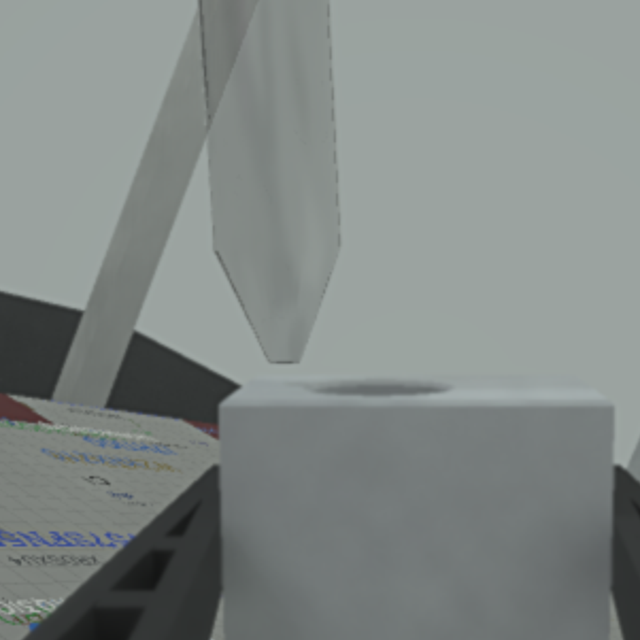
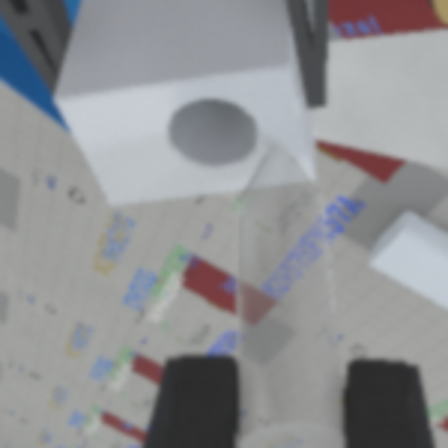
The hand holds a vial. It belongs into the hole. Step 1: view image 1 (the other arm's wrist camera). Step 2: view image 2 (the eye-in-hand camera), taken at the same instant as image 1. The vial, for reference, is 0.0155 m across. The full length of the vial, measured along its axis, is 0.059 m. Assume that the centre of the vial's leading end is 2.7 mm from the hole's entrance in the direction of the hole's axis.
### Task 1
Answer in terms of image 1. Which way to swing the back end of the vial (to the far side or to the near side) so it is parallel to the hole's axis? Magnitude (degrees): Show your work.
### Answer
If it were straight, the vial would be seen about 85° from end-on
It's seen about 86° from end-on
Its back end leans 86 - 85 = 1° to the far side, so its tip points to the near side
Answer: near side, 1 deg

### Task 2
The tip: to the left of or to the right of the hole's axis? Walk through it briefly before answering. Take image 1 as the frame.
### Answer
Tip at (284, 362), hole at (379, 387)
Gap along the axis ≈ 2.7 mm
Pushed straight in, it lands at (285, 384)
Its miss has a component of 93.8 px left
Scale that way ≈ 8.26 px/mm
Offset = 93.8 / 8.26 = 11.4 mm
Answer: left

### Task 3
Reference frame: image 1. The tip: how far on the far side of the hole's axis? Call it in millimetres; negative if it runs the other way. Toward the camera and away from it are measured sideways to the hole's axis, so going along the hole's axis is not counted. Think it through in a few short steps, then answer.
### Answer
Image 1: tip at (284, 362), hole at (379, 387)
Image 2: tip at (277, 151), hole at (213, 135)
Let g be the gap along the axis, d the offset away from image 1's camera, and s the offset to the right in image 1
s ≈ -11.4 mm
In image 1 it looks 3.1 mm out along the axis: 0.99 g + 0.11 d = 3.1
In image 2 it looks 1.8 mm out along the axis: 0.69 g + 0.67 d + 0.28 s = 1.8
Solving: g = 2.6 mm, d = 4.8 mm
Answer: 4.8
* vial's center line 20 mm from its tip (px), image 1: (275, 197)
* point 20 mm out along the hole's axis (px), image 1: (378, 218)
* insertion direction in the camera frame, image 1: [0.00, 0.99, 0.13]
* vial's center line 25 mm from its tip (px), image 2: (283, 257)
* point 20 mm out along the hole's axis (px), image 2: (206, 216)
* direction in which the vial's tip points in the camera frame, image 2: [-0.05, -0.78, 0.63]
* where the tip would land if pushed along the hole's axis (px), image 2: (278, 141)

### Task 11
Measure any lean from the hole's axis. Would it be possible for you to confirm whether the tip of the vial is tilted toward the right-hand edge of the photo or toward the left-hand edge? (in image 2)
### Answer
It is tilted toward the left-hand edge.

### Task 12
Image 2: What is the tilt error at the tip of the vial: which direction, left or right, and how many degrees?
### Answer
Left, 3°
